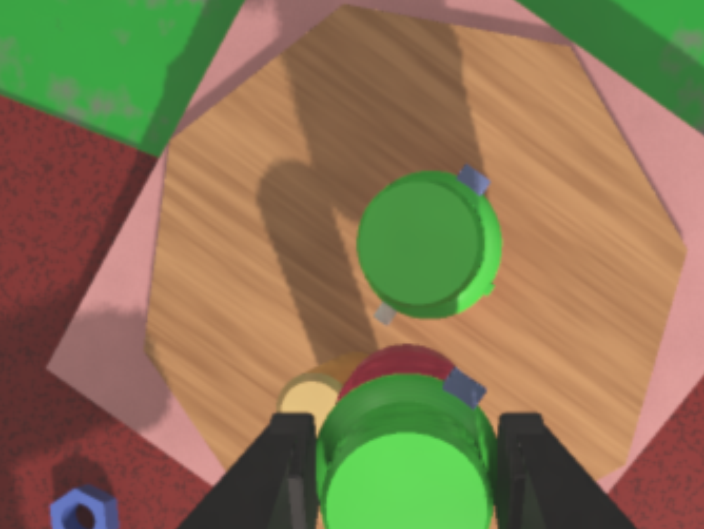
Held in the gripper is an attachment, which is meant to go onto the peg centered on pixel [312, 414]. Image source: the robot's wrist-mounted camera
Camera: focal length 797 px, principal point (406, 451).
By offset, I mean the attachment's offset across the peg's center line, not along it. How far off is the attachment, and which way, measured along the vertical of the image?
2.7 mm toward the top
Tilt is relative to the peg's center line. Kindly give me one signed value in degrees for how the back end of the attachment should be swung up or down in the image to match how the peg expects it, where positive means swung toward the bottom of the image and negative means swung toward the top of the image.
-4°
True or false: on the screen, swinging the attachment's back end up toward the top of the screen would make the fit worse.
False
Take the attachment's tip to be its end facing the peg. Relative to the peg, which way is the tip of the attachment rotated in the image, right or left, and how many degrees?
Left, 8 degrees
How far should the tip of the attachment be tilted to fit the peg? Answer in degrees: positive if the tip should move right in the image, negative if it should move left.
+8°
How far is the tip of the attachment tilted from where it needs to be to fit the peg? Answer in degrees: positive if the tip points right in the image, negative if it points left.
-8°
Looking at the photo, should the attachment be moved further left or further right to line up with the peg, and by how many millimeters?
Further left, 24.3 mm
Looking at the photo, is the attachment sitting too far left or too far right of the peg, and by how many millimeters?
Too far right, 24.3 mm
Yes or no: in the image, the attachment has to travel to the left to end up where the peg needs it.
Yes
